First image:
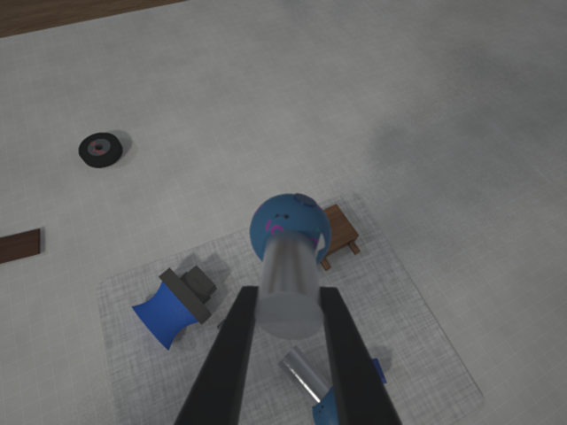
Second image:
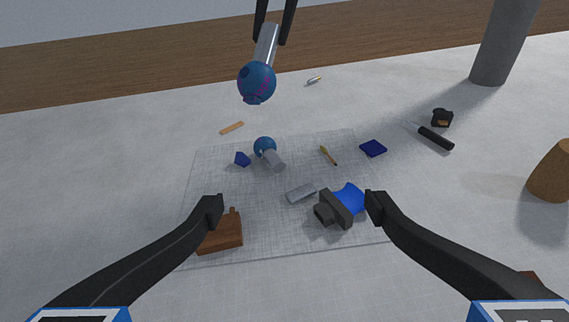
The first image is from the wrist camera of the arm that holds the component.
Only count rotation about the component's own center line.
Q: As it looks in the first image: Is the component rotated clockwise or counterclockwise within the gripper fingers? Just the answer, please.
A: clockwise

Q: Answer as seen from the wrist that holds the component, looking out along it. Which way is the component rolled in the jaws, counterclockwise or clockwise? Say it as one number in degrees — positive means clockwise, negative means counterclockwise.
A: 21.1

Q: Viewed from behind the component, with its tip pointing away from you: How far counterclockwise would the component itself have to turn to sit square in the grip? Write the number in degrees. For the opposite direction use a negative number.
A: 21.1
